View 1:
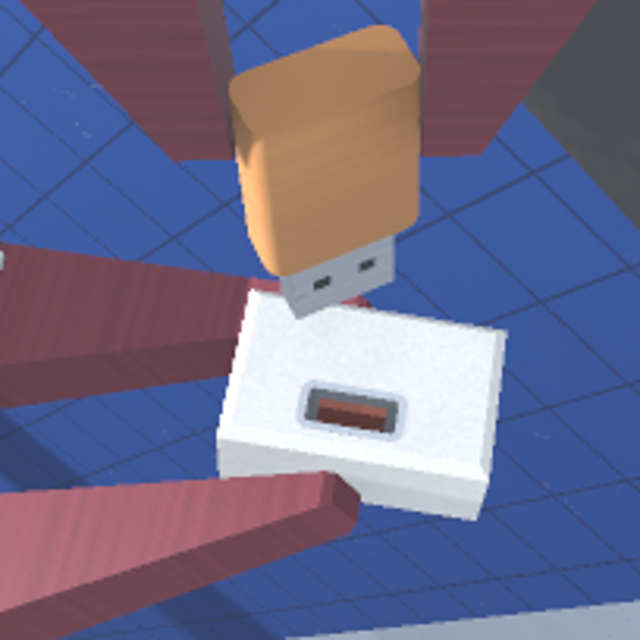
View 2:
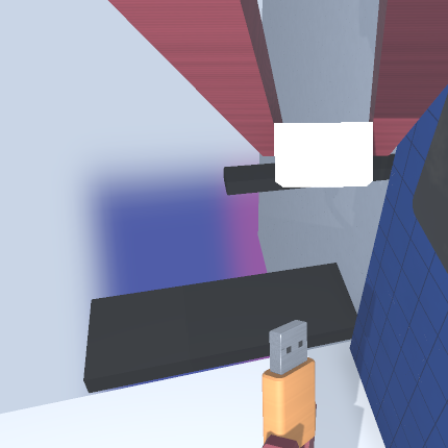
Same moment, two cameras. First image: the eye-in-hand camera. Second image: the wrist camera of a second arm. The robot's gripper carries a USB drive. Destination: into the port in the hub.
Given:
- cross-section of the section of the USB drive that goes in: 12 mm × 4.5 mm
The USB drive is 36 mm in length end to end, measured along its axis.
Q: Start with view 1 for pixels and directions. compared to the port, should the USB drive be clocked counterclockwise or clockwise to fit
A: clockwise

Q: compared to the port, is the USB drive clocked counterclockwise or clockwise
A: counterclockwise

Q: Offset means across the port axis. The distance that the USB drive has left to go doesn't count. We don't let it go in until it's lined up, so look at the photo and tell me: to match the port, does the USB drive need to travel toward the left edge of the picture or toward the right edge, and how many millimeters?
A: Toward the right edge, 3.3 mm

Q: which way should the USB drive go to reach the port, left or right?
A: right

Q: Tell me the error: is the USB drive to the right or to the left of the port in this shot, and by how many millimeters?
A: To the left, 3.3 millimeters

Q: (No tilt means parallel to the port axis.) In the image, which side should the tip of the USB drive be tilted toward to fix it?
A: Left

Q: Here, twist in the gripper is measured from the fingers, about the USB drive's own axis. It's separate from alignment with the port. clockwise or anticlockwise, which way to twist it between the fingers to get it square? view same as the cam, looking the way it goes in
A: clockwise

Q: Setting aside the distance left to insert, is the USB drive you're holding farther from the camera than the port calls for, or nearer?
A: Nearer

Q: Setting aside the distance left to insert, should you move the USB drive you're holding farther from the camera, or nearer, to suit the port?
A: Farther
